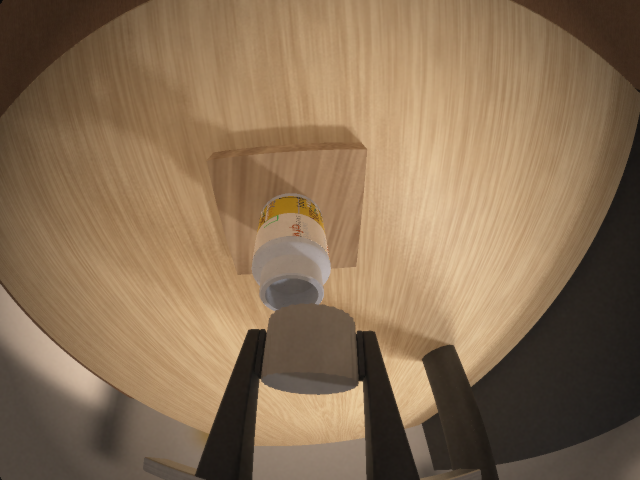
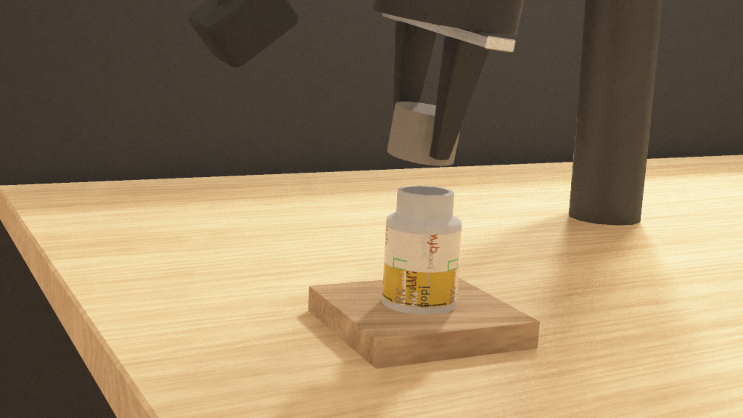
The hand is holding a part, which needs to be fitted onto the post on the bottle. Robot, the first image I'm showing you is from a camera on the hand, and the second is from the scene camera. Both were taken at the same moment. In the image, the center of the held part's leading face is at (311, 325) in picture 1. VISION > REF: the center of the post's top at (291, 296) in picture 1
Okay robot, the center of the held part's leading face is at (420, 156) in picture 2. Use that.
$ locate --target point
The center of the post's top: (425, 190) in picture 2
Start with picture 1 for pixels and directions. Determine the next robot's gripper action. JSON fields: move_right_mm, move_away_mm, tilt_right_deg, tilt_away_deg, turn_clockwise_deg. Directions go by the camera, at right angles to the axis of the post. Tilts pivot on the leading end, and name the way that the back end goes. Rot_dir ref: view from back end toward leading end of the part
{"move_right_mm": -8.1, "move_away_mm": 0.5, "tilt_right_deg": 6, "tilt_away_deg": -5, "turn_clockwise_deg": 0}
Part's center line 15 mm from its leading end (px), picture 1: (310, 359)
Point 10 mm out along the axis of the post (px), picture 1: (292, 314)
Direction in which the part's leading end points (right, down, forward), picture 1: [0.00, -0.69, 0.73]
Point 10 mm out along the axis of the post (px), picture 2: (426, 172)
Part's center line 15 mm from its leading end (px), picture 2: (425, 129)
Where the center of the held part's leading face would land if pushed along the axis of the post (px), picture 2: (418, 187)
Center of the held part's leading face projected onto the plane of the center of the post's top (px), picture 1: (309, 295)
